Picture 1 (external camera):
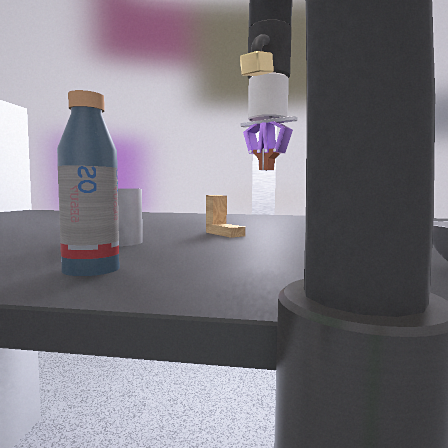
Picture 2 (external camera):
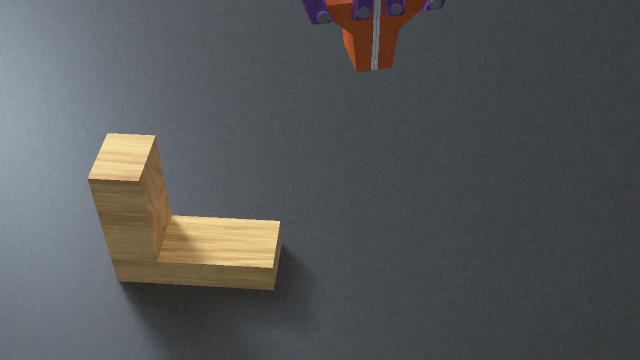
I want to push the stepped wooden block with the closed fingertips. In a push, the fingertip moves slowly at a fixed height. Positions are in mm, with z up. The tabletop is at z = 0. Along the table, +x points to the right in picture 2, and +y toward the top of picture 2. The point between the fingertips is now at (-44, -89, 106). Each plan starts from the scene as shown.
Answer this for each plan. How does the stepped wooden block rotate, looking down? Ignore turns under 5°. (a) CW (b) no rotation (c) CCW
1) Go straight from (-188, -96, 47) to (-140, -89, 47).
a
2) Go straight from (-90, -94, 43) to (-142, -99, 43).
c
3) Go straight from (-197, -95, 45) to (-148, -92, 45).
a
